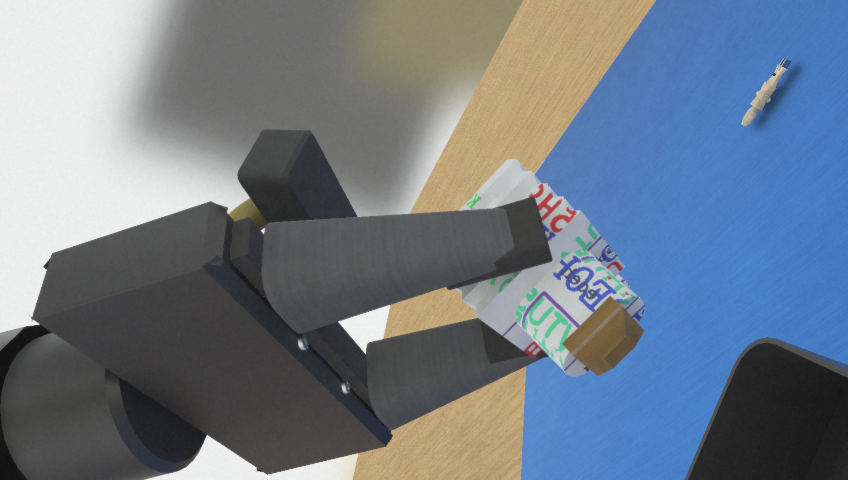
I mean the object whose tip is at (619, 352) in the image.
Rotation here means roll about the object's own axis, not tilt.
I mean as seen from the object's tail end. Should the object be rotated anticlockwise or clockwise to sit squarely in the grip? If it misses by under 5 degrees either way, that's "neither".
Anticlockwise

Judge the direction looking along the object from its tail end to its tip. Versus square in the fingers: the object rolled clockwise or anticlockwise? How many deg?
15 degrees clockwise

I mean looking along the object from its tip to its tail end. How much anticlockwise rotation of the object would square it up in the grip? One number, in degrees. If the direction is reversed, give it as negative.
-15
